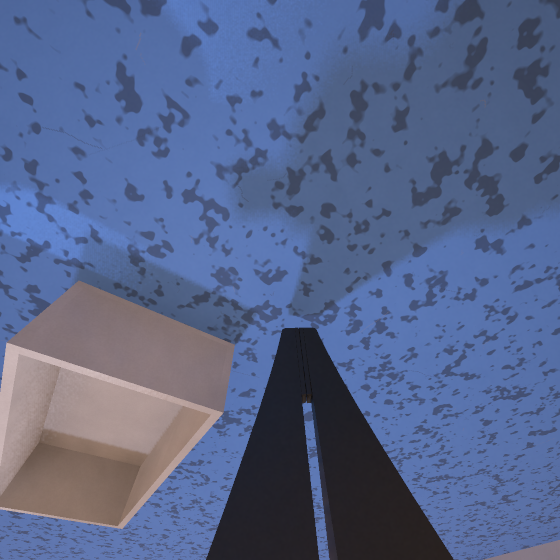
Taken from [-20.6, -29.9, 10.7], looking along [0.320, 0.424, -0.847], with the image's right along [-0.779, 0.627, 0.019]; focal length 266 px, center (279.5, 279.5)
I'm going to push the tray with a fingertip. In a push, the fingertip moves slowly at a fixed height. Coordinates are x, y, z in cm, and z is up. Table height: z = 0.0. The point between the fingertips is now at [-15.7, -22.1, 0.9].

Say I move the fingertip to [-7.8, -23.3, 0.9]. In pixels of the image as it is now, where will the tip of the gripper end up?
[175, 385]

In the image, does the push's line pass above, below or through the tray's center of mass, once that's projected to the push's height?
Through it

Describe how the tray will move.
It slides along with almost no turn.
